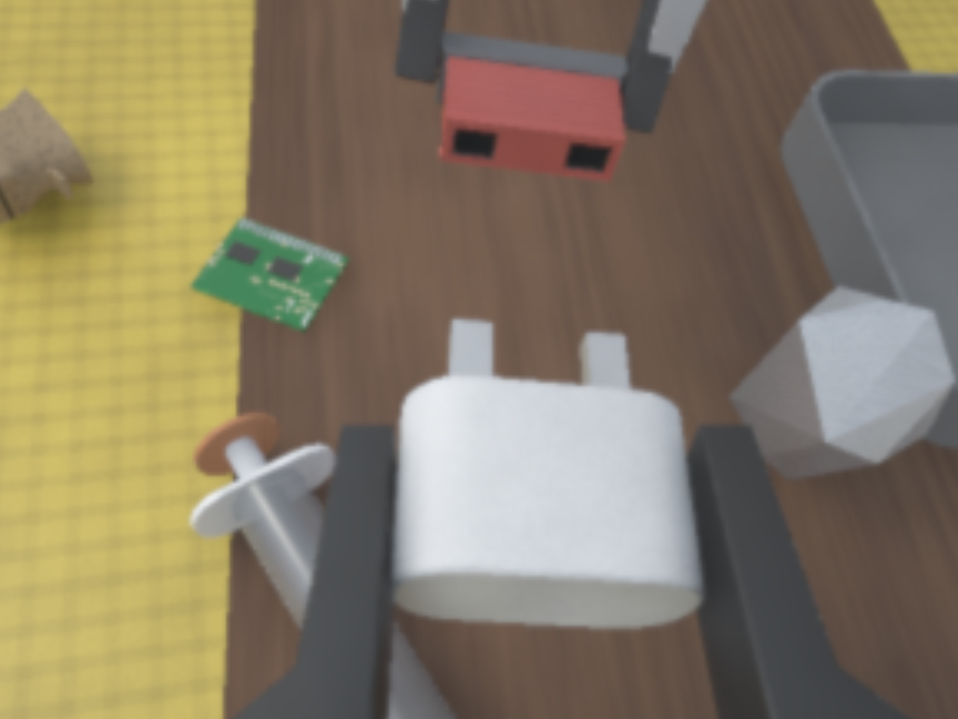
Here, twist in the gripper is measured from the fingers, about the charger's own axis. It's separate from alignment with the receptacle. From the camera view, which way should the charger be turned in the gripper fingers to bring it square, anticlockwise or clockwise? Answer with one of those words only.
anticlockwise
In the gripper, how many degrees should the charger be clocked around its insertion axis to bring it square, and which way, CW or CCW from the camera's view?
7° CCW
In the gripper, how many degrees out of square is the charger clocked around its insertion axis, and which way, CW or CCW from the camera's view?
7° CW
